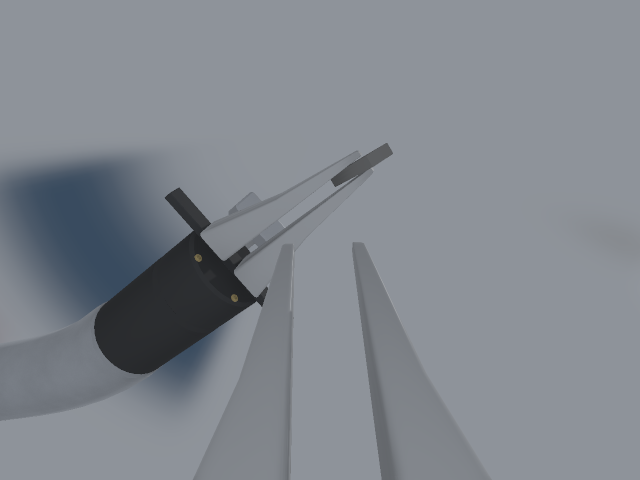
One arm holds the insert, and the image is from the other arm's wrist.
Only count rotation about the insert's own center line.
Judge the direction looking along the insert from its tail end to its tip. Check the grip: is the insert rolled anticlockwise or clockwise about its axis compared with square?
anticlockwise
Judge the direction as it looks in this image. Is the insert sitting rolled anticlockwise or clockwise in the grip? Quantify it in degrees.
clockwise, 9°
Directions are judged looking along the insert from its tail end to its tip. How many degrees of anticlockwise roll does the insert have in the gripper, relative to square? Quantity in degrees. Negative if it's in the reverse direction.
9
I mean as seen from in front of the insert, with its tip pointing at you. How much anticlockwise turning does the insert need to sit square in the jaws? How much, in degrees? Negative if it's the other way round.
9
